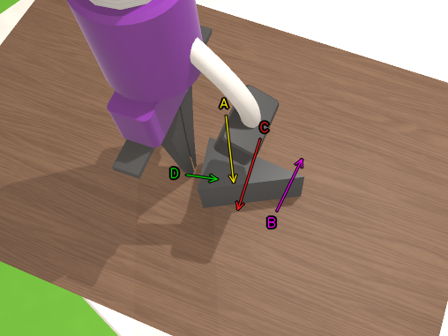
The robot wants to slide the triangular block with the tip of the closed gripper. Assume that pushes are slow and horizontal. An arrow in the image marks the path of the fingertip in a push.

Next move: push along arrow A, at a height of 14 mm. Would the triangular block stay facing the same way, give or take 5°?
No.
